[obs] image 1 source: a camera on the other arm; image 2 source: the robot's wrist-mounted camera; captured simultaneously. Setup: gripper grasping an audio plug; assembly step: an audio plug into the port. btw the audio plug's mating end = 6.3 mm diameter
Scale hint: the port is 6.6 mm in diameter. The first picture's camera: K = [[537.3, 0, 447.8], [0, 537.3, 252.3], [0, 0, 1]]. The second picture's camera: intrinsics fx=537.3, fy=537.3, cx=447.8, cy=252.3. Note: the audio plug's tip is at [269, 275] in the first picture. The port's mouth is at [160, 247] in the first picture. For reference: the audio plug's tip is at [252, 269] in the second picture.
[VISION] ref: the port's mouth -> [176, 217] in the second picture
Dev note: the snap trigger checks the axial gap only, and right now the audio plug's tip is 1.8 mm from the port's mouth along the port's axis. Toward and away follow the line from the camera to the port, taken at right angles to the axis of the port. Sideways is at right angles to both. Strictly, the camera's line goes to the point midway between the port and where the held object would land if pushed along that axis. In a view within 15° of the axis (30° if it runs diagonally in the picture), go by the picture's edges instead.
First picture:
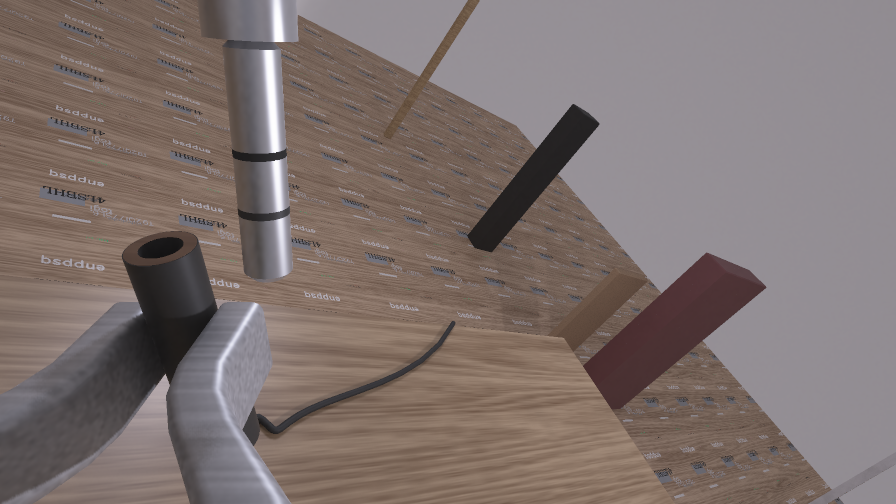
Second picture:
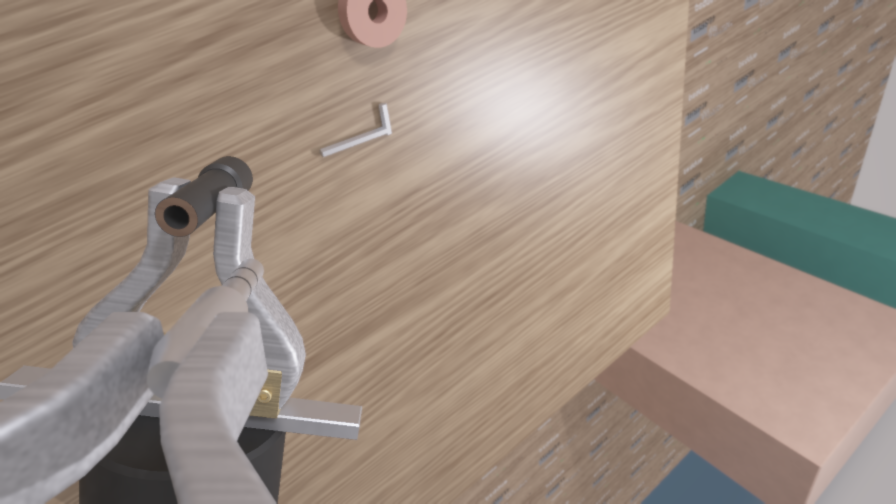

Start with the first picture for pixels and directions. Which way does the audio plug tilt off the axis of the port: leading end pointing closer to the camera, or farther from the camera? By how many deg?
5° closer

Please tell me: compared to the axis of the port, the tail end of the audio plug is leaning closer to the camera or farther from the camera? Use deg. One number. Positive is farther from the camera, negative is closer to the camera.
5

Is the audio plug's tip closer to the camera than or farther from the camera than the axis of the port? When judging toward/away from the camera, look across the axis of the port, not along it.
closer

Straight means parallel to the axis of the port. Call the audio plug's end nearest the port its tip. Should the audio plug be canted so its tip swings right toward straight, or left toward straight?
Right

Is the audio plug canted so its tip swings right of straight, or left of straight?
Left
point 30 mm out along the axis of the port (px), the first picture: [93, 42]
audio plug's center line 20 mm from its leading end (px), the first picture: [257, 127]
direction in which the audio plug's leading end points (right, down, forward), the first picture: [-0.06, 0.91, 0.40]
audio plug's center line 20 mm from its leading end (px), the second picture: [233, 293]
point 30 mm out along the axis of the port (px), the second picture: [114, 262]
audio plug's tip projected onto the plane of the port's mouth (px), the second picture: [254, 266]
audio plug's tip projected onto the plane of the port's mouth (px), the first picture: [271, 286]

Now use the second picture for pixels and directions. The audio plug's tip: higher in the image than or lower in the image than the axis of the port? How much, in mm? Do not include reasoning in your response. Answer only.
14.1 mm lower

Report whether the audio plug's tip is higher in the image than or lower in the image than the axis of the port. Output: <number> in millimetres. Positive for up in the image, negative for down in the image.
-14.1

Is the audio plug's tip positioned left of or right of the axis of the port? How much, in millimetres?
17.8 mm right
